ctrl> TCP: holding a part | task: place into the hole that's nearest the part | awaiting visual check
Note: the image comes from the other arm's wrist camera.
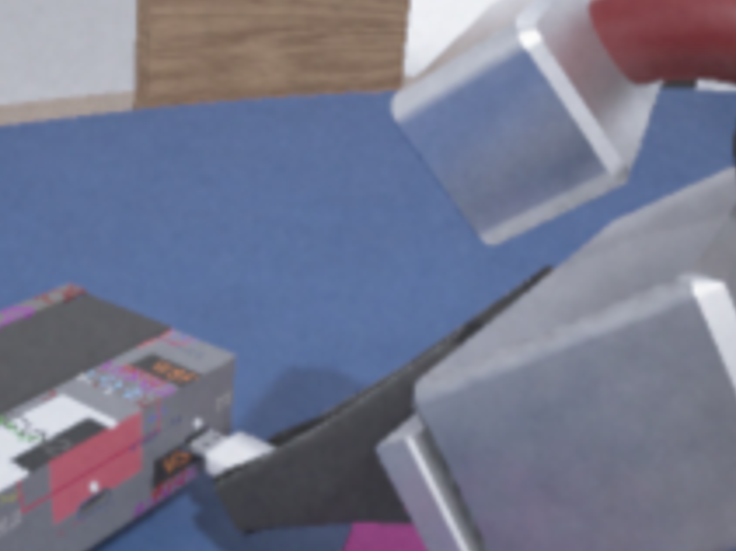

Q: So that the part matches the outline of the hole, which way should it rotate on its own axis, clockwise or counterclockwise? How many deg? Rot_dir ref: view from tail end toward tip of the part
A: Can't tell exactly from this view: somewhere between 37 degrees clockwise and 7 degrees counterclockwise. I'd look again from closer, or from another side.
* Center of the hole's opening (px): [196, 438]
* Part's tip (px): [200, 440]
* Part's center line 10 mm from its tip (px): [234, 457]
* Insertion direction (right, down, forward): [-0.80, -0.34, 0.49]
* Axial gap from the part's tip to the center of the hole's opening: 1.2 mm
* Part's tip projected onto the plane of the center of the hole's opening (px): [196, 438]
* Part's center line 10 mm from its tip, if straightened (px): [234, 456]
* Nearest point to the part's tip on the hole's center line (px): [200, 440]
